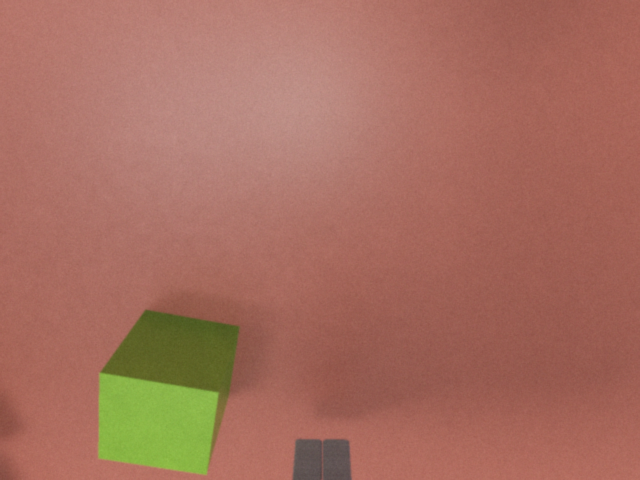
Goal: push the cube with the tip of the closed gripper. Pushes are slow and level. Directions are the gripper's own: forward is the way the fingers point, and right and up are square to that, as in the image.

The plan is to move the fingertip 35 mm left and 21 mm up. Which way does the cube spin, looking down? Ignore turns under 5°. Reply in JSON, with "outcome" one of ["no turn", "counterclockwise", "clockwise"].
{"outcome": "no turn"}
